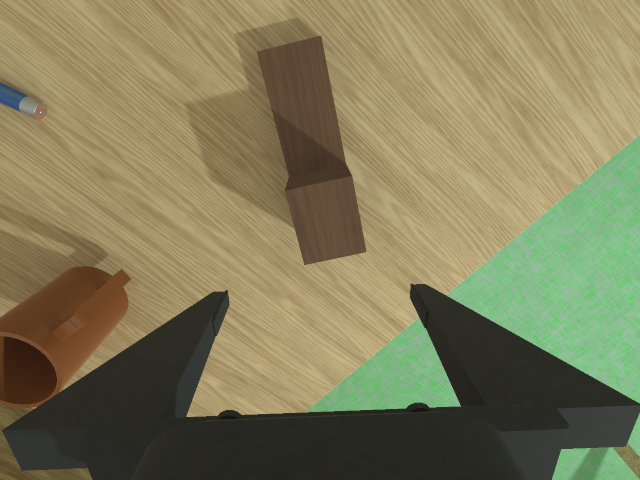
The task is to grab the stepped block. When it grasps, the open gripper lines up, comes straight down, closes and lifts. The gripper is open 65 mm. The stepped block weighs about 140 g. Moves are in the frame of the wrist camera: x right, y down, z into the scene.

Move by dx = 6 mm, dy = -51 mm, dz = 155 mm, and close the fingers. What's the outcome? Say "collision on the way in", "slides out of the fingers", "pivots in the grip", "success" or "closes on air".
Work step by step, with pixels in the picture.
Open fingertips: [286, 201] and [368, 198]
Their height above the table: 32 mm
Way in: clear.
The fingers overlap it by 31 mm from their tips.
Width at the pads: 49 mm
Once gripped, the pads press on it about 10° from head-on.
Weight: about 140 g
Center of mass: [319, 183], 12 mm horizontally from the middle of where it's gripped
The pads can hold that.
Answer: success
